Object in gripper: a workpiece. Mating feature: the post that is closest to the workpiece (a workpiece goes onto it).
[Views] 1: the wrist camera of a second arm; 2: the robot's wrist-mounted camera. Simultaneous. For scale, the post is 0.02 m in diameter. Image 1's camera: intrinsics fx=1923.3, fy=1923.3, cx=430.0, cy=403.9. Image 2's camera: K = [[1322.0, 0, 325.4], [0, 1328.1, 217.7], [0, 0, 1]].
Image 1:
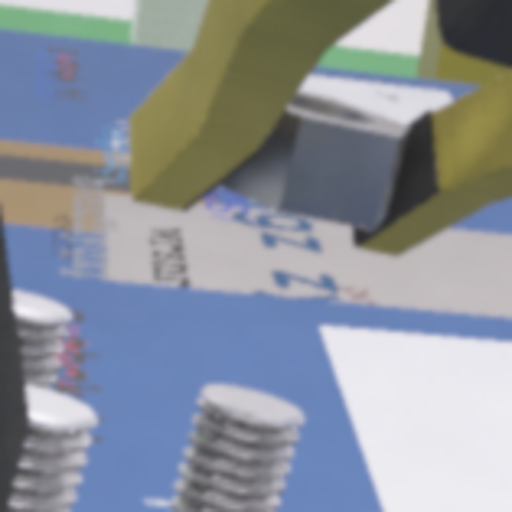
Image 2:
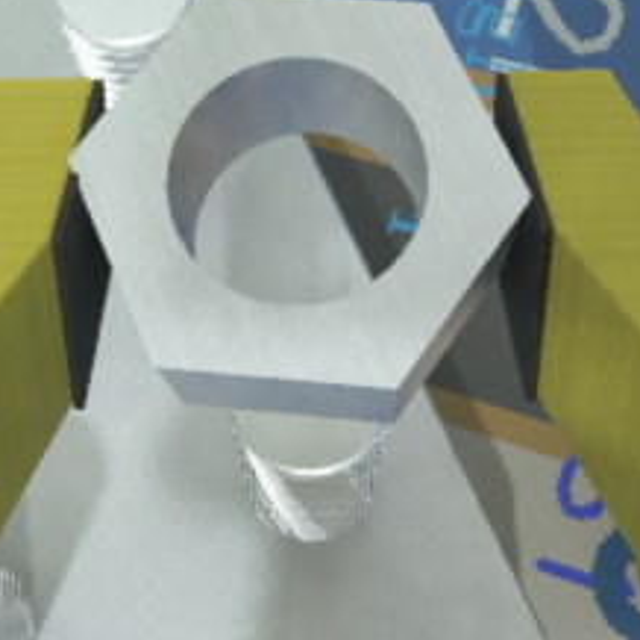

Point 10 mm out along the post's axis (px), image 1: [267, 348]
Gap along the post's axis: 37 mm
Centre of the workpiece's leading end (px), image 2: [308, 239]
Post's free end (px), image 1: [253, 400]
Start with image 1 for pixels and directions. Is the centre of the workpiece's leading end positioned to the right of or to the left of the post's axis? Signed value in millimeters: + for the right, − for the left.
-3
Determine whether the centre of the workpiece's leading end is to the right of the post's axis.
No
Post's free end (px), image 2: [309, 391]
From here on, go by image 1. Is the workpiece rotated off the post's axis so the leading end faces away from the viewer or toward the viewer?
Away
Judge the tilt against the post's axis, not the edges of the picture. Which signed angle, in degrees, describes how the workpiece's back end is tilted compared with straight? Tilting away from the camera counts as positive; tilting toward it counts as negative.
-4°
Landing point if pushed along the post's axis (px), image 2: [308, 349]
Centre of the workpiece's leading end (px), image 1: [294, 198]
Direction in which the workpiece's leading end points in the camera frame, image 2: [0.04, 0.30, 0.95]
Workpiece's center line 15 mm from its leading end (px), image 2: [298, 186]
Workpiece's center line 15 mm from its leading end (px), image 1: [315, 117]
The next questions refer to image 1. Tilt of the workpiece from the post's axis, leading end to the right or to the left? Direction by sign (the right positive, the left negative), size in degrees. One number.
1
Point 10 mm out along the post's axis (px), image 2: [309, 369]
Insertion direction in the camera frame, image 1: [-0.28, 0.94, 0.18]
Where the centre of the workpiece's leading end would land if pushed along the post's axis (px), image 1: [241, 392]
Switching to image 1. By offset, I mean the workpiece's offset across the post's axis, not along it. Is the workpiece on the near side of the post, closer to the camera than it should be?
No
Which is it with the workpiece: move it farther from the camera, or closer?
Move it closer to the camera, 4 mm.
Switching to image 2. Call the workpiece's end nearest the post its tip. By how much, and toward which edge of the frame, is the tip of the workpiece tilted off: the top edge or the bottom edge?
4° toward the top edge
